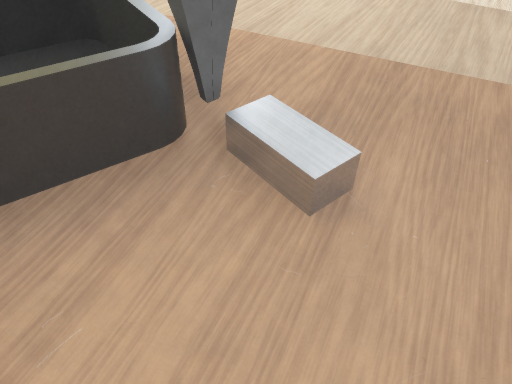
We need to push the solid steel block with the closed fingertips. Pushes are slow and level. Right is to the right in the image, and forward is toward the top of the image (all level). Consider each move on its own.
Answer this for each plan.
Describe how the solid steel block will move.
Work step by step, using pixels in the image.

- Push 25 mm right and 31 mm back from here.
Center of mass: (288, 150)
Path: (210, 99) to (252, 129)
The line of the push goes through the center of mass.
That leaves almost no lever to turn it.
Answer: It slides along with almost no turn.

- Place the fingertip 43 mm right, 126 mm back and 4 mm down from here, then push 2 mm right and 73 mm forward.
Center of mass: (288, 150)
Path: (297, 281) to (291, 160)
Looking along the push, its line passes 2 mm right of the center of mass.
The fingertip meets that side 49° from head-on, so it slides along it, and the force ends up right of the center of mass.
That turns it counterclockwise.
Answer: It slides, and turns counterclockwise by about 30° (seen from above).

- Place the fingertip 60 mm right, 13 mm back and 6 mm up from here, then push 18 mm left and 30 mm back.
Center of mass: (288, 150)
Path: (313, 104) to (285, 134)
Looking along the push, its line passes 6 mm right of the center of mass.
Pushing on the right turns it counterclockwise.
Answer: It slides, and turns counterclockwise by about 10° (seen from above).
